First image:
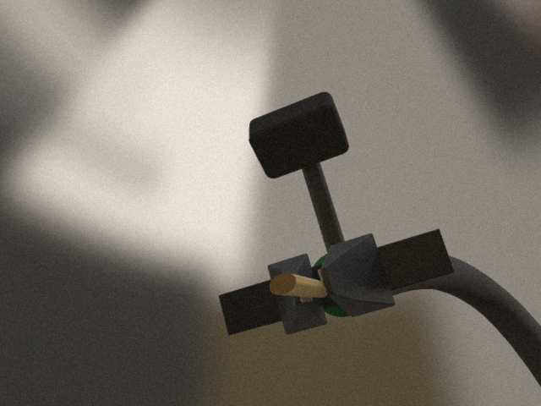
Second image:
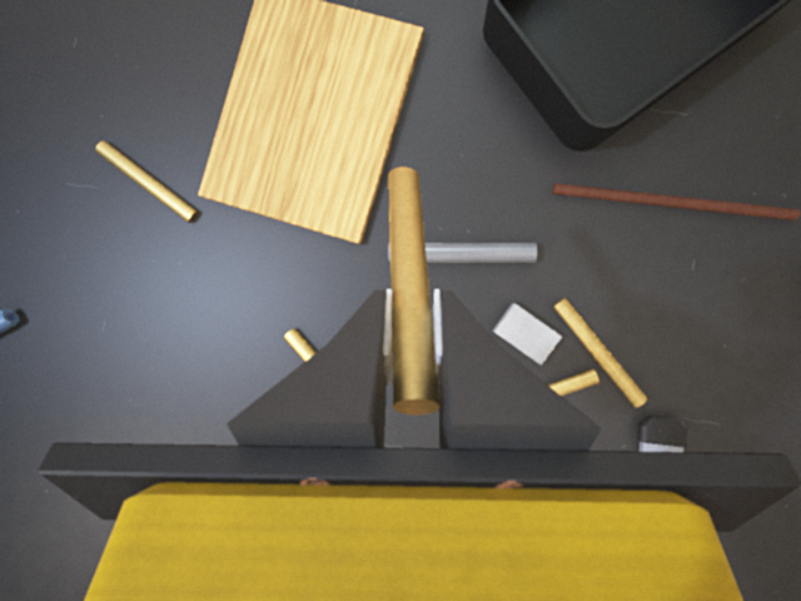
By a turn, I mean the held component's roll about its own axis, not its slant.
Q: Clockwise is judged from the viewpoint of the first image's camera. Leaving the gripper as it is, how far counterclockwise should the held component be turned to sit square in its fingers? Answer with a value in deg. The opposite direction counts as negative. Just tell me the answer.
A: -9
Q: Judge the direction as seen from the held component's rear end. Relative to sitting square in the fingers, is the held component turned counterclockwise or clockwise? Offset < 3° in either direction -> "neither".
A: clockwise
